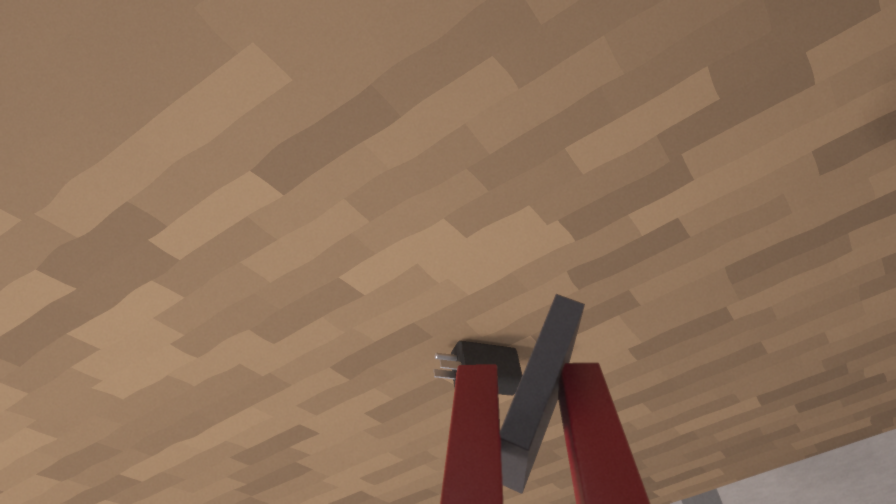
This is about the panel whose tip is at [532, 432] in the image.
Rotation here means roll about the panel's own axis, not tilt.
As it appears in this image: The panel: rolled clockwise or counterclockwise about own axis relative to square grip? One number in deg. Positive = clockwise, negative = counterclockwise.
+24.3
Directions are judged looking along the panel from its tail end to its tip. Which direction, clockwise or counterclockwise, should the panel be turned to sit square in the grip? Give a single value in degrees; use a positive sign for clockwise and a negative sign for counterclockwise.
-24.3
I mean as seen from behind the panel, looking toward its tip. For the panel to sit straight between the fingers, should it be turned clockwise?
No
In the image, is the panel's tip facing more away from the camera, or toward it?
Away
